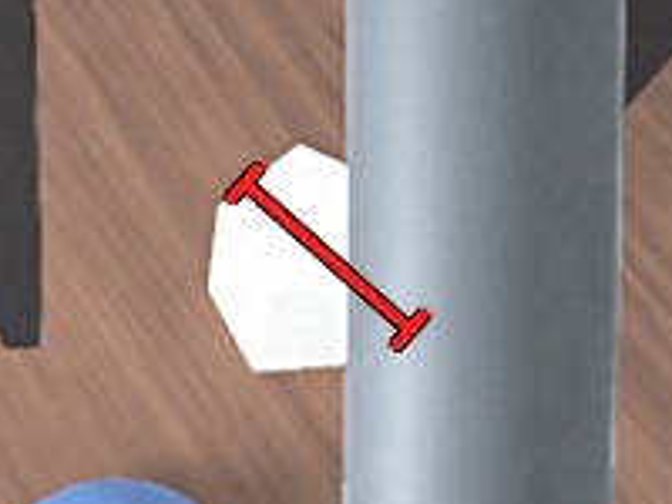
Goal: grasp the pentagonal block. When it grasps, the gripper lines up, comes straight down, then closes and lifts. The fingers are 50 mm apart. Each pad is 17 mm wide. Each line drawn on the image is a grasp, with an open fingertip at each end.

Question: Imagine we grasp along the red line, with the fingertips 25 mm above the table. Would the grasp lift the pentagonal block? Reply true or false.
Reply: true
